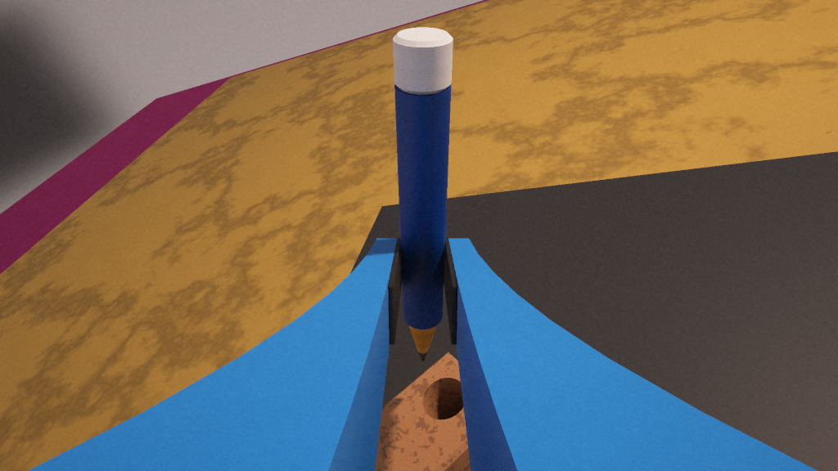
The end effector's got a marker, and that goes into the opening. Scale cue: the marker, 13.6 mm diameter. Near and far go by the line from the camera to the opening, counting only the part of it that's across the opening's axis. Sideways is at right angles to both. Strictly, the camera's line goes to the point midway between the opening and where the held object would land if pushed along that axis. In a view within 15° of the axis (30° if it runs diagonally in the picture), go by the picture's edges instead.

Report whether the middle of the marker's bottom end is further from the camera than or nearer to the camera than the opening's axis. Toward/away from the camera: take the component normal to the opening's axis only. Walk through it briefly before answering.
Lower end at (422, 359), opening at (444, 397)
Gap along the axis ≈ 18.4 mm
Pushed straight in, it lands at (437, 386)
Its miss has a component of 13.7 px further from the camera
Scale that way ≈ 2.14 px/mm
Offset = 13.7 / 2.14 = 6.4 mm
Answer: further
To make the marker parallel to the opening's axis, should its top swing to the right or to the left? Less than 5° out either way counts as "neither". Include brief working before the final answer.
Lower end at (422, 359)
50 mm back along its center line: (422, 260)
If it were straight, that would be at (374, 267)
The difference has a component of 46.1 px to the right
At about 3.18 px/mm, that's 46.1 / 3.18 = 14.5 mm
Its top leans asin(14.5 / 50) = 17° that way, so its lower end points to the left
Answer: left
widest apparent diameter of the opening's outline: 46 px
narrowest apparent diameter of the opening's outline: 39 px
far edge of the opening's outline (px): (435, 381)
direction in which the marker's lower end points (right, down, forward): [0.00, 0.79, 0.61]
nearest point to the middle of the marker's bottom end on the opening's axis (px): (430, 371)
